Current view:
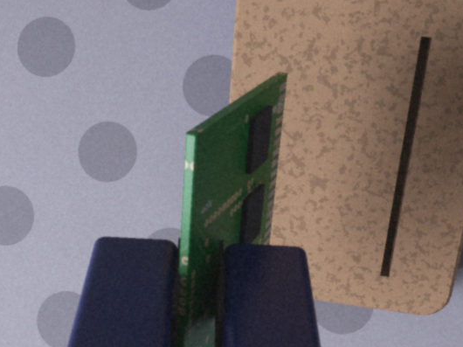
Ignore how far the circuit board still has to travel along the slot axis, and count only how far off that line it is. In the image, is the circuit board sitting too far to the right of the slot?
No
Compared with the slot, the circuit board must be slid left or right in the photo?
Right
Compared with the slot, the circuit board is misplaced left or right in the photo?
Left
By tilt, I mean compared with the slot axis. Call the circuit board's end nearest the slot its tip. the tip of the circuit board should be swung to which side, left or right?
left
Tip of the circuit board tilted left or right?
Right
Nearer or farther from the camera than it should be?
farther
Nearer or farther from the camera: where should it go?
nearer
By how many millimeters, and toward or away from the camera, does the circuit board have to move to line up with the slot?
3.8 mm toward the camera.
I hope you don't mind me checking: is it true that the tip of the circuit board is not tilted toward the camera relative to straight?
Yes
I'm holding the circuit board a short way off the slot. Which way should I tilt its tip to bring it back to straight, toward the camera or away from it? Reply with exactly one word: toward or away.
toward
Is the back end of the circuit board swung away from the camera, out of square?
No
